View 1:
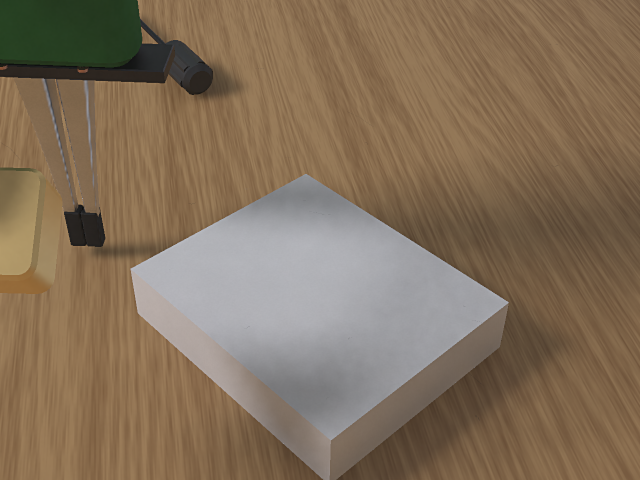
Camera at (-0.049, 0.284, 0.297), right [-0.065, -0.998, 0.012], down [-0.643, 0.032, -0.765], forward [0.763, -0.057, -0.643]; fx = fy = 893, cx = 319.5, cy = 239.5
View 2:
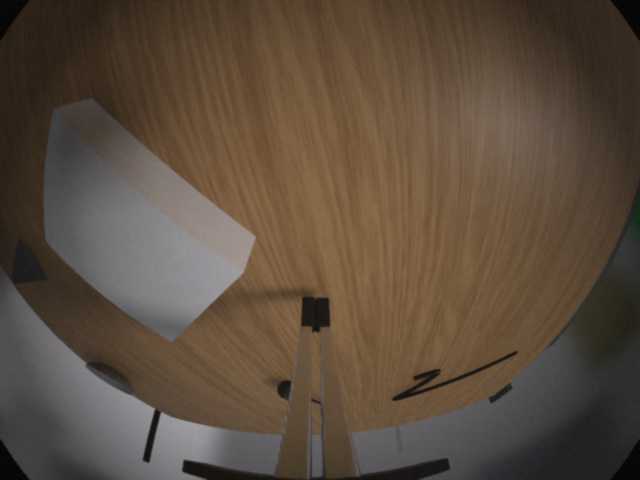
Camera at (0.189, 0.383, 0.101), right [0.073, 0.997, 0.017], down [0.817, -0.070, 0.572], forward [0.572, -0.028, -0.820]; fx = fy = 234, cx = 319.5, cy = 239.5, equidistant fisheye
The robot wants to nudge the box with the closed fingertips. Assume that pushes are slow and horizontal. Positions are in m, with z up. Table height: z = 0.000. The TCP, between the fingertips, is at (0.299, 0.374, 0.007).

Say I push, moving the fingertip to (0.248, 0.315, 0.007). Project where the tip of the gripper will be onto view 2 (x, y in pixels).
(196, 238)

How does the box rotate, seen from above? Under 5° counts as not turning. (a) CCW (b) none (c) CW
a

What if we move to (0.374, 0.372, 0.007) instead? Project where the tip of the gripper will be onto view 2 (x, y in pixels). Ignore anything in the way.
(320, 356)

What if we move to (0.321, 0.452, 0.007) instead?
(427, 309)

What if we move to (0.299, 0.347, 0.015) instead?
(271, 311)

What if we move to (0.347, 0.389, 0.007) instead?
(340, 339)
